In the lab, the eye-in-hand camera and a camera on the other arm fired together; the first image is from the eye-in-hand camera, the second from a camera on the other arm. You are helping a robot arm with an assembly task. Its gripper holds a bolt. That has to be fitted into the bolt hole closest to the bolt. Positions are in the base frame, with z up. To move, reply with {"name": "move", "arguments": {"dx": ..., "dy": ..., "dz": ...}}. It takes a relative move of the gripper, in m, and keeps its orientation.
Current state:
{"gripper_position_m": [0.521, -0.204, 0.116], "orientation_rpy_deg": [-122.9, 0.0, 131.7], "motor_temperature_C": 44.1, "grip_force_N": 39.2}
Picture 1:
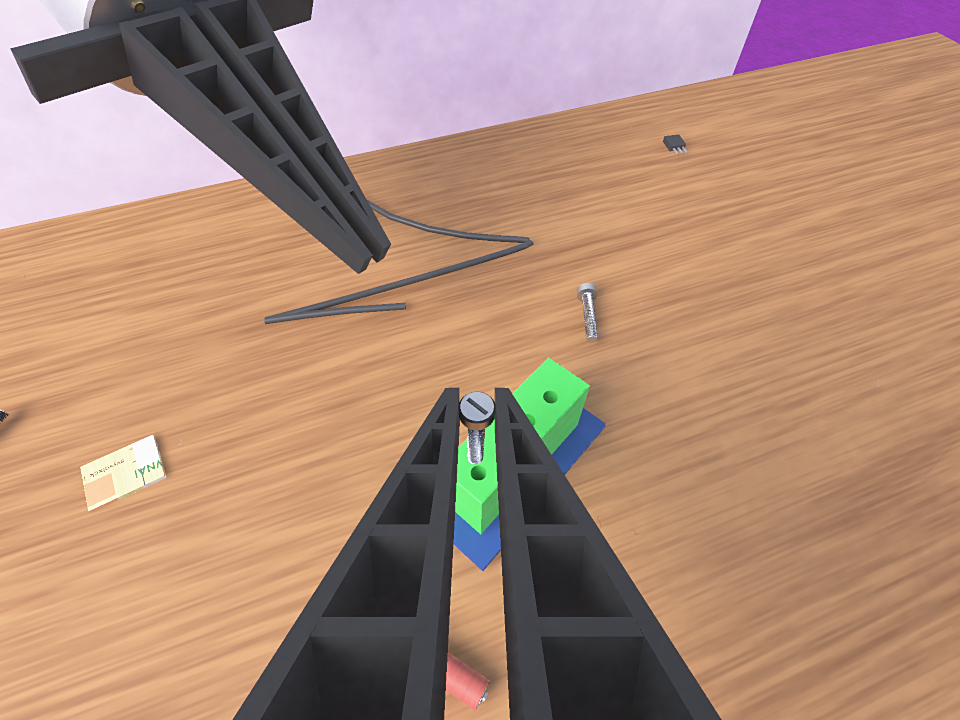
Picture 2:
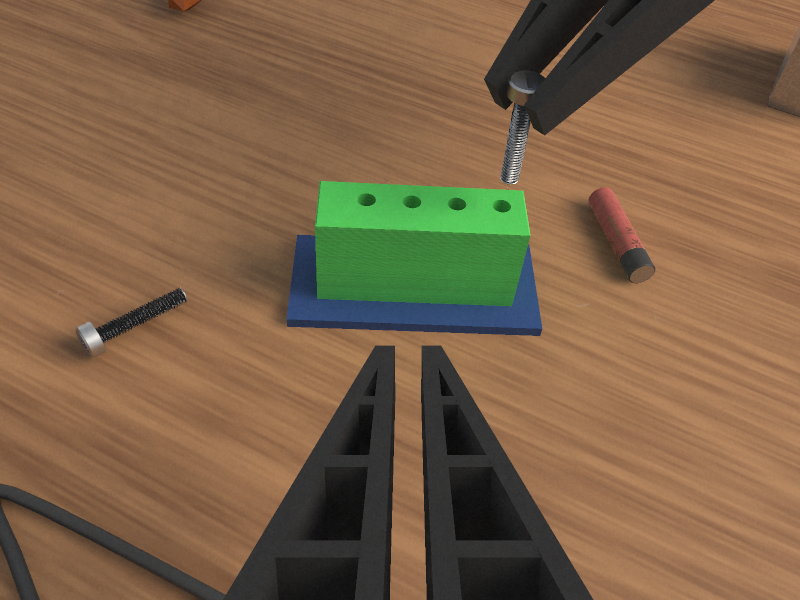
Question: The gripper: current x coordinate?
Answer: 0.521
